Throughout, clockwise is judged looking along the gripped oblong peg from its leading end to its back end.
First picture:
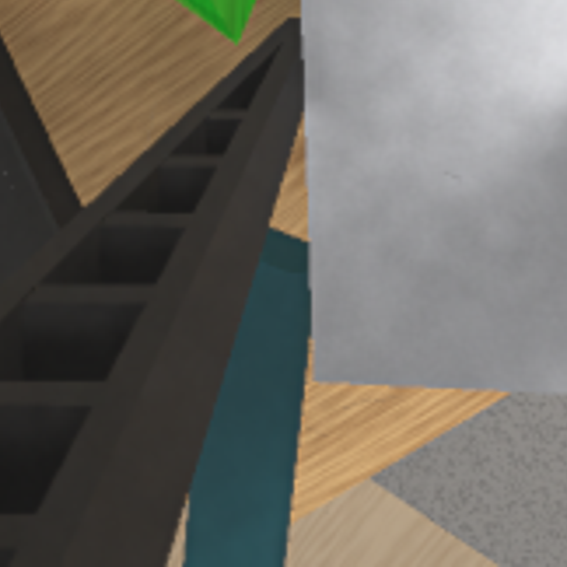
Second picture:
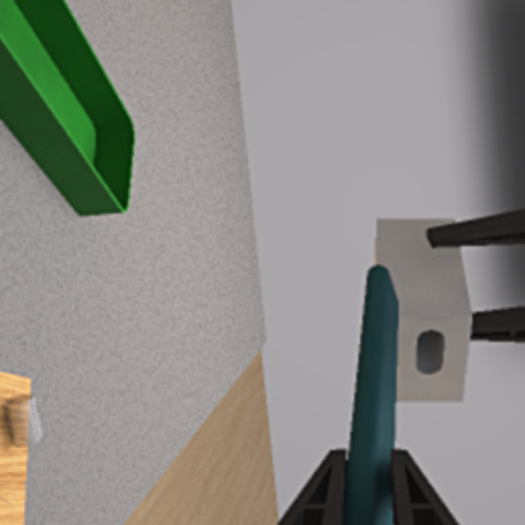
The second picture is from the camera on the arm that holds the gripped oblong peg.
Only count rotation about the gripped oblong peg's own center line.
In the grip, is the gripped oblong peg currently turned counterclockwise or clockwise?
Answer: Clockwise

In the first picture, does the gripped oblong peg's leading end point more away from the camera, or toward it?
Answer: Toward

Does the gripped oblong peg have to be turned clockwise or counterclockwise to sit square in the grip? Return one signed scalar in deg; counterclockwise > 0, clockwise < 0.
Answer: 16.7

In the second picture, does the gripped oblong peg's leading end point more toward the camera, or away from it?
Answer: Away
